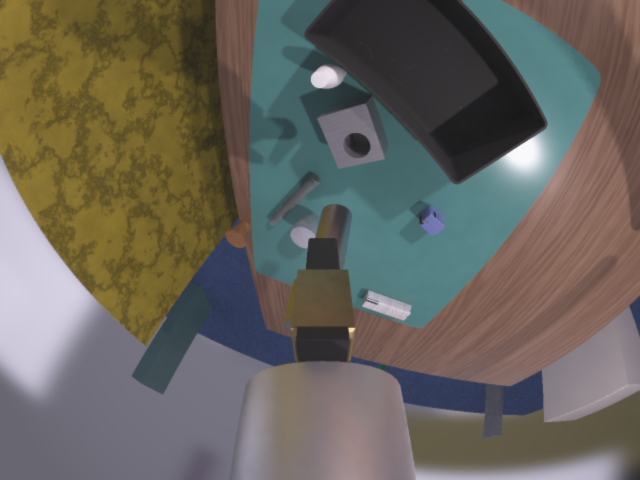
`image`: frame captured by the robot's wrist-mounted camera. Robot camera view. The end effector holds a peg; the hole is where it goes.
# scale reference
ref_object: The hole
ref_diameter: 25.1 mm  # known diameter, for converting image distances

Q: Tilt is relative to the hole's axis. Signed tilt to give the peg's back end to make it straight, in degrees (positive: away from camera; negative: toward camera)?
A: -9°

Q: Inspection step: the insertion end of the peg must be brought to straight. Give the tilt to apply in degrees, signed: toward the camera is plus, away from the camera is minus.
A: -9°

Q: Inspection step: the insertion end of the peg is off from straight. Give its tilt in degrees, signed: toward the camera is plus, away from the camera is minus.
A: 9°

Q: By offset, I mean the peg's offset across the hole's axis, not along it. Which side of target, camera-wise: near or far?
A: Far.

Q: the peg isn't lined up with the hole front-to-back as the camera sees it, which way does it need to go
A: forward, toward the camera

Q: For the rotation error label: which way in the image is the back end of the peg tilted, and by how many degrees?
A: Right, 10°
